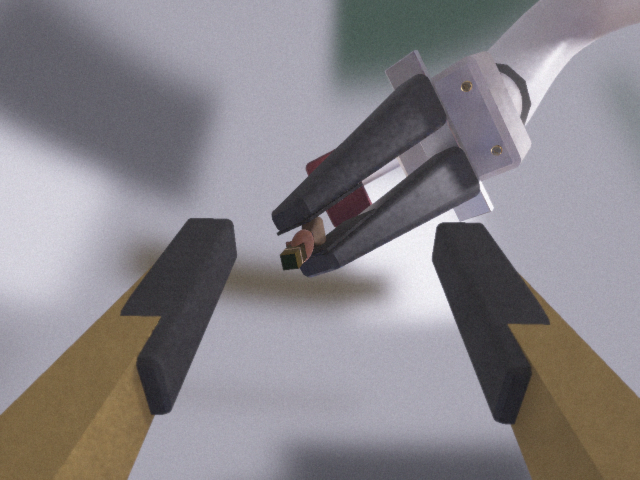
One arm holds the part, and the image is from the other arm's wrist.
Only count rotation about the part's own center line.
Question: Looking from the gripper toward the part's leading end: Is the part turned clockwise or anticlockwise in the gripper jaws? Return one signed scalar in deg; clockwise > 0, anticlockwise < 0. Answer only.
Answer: -19
